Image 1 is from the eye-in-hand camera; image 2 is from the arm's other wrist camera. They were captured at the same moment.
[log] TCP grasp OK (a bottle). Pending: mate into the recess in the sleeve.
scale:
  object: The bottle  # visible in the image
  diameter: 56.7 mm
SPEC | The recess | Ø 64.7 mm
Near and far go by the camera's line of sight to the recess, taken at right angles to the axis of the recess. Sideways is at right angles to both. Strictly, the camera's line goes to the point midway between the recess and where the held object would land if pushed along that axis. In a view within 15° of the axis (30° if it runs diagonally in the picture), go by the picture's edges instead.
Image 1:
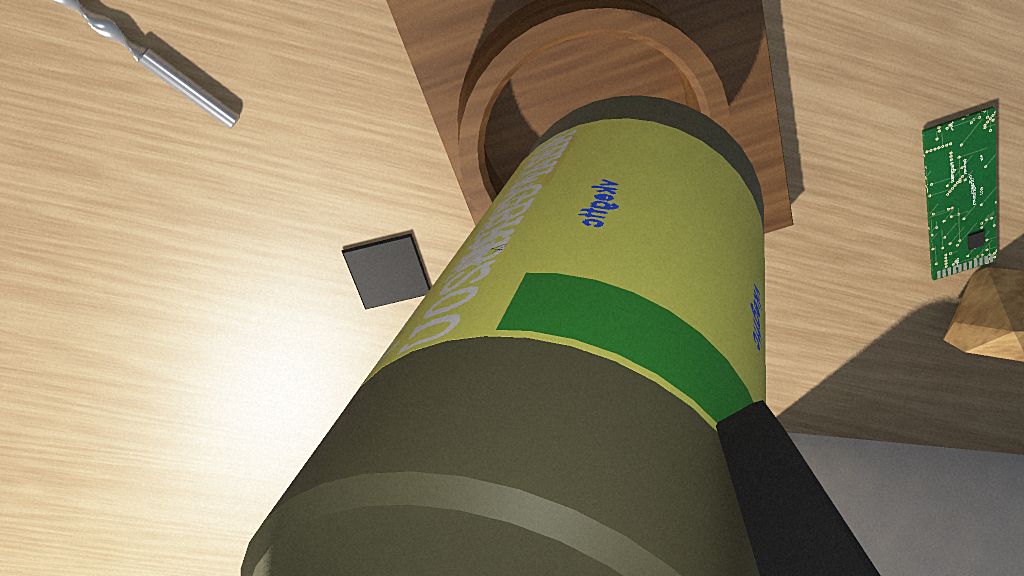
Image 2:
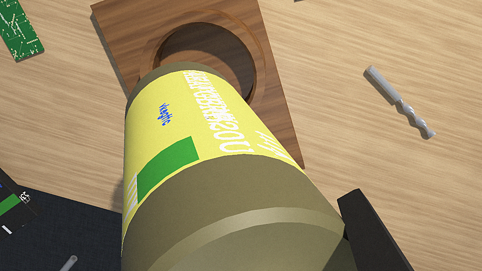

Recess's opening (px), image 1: (594,149)
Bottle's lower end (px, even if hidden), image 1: (635,214)
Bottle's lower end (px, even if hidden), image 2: (183,116)
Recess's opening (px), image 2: (202,78)
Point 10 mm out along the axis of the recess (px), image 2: (199,83)
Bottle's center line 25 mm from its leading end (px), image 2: (191,136)
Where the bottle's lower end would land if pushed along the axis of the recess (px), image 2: (201,87)
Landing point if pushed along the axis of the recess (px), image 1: (598,131)

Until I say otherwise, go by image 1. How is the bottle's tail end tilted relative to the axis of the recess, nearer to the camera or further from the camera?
Nearer

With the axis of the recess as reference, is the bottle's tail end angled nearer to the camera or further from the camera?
Nearer

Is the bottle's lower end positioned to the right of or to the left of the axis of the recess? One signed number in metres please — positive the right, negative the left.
0.003

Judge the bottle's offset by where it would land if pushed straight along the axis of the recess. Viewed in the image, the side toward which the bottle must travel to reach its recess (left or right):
Left

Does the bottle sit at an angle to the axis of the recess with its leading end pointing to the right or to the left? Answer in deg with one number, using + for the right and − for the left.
17

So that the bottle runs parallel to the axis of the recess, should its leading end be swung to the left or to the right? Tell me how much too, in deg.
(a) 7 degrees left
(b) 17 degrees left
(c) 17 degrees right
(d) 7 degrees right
b

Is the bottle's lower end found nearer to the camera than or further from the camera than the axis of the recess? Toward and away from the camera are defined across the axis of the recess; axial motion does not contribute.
Nearer

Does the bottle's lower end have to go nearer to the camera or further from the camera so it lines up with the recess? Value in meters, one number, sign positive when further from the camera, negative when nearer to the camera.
0.005
